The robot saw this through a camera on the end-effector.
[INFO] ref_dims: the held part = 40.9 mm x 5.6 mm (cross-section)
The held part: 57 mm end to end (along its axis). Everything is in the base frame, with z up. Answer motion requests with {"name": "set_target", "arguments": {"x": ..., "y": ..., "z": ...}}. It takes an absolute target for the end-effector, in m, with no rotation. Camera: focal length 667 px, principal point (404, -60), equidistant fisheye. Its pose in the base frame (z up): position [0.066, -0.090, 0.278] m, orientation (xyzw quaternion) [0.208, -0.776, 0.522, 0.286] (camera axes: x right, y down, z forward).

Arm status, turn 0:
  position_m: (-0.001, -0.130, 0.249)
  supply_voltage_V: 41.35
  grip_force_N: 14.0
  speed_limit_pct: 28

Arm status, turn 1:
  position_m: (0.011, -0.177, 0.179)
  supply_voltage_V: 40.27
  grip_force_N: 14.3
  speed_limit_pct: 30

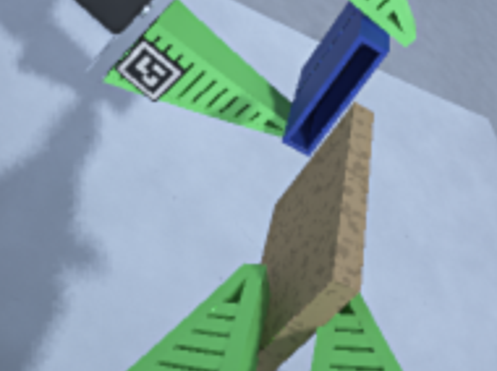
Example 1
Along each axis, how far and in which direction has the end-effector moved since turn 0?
(0.012, -0.047, -0.070)
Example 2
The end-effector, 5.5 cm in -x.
{"name": "set_target", "arguments": {"x": -0.044, "y": -0.177, "z": 0.179}}
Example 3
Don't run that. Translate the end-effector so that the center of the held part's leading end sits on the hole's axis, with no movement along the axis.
{"name": "set_target", "arguments": {"x": 0.011, "y": -0.177, "z": 0.179}}
